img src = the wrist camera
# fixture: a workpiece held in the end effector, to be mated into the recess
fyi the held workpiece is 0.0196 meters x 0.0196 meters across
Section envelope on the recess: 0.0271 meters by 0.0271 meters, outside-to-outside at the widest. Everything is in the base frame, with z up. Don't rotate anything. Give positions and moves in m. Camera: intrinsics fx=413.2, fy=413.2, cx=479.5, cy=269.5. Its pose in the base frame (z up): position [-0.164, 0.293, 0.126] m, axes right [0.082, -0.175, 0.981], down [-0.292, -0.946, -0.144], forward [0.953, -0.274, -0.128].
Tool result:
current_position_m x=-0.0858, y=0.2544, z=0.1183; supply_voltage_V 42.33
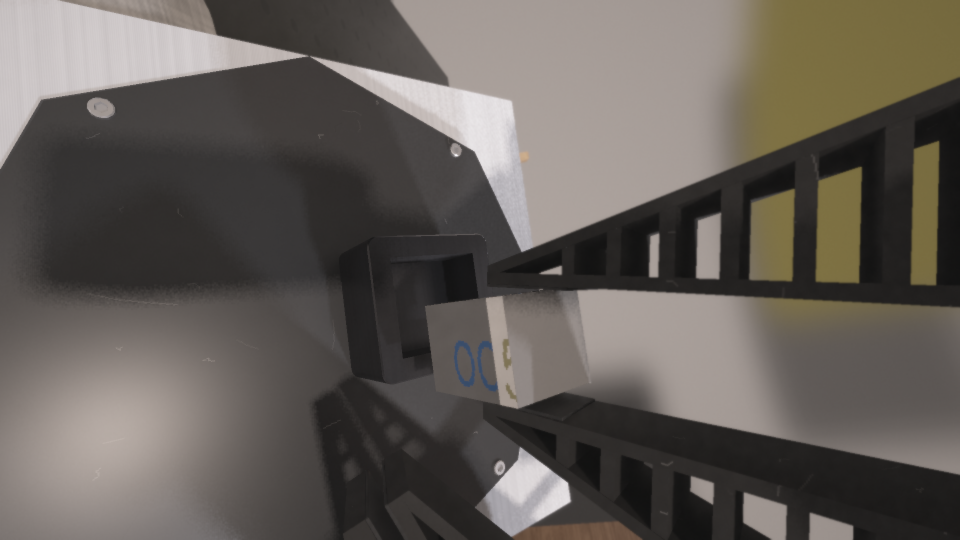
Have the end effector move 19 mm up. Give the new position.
x=-0.0858, y=0.2544, z=0.1373

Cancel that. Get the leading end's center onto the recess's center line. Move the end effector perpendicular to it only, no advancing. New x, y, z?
x=-0.0794, y=0.2630, z=0.1216
